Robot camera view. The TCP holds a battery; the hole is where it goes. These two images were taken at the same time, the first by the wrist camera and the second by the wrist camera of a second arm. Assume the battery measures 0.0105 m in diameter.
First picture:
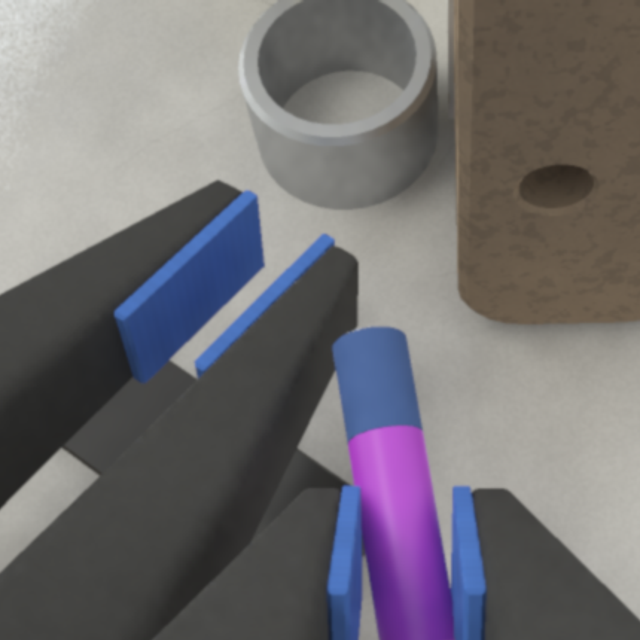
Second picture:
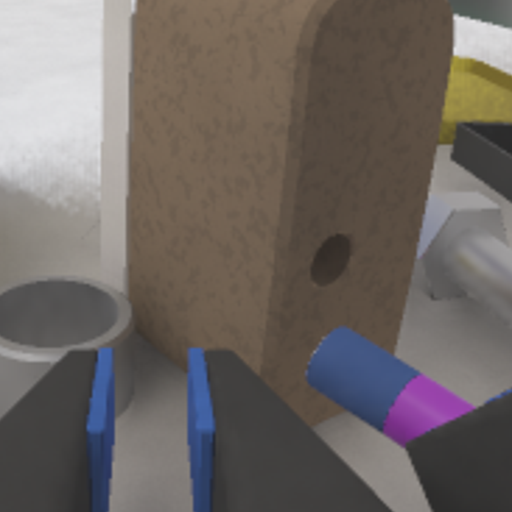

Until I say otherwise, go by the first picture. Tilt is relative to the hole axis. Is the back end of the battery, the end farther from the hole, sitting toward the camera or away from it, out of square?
Away from it
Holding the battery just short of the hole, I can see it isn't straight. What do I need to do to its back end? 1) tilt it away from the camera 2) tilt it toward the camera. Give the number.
2
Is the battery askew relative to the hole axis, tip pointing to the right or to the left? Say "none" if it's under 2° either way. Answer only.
Left
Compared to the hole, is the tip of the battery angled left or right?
Left.
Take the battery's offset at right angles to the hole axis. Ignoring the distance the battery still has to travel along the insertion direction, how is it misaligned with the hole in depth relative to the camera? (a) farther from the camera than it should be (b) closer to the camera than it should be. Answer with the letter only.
b
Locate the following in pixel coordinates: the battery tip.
(369, 340)
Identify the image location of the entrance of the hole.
(556, 191)
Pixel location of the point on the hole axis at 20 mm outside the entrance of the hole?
(562, 312)
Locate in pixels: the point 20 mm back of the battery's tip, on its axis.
(391, 476)
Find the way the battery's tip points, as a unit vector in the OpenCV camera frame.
[-0.16, -0.96, 0.21]
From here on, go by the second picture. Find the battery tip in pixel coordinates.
(326, 355)
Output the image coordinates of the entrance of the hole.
(334, 262)
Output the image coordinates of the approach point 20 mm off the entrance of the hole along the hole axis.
(413, 308)
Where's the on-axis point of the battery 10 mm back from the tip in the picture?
(379, 389)
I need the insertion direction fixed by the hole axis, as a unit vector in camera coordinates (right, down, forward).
[-0.57, -0.50, 0.66]
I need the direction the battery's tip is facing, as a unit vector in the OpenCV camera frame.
[-0.68, -0.51, 0.52]
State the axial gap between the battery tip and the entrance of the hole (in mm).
24.9
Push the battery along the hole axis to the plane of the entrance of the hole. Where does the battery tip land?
(223, 286)
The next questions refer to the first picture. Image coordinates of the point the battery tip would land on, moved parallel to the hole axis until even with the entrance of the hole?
(370, 186)
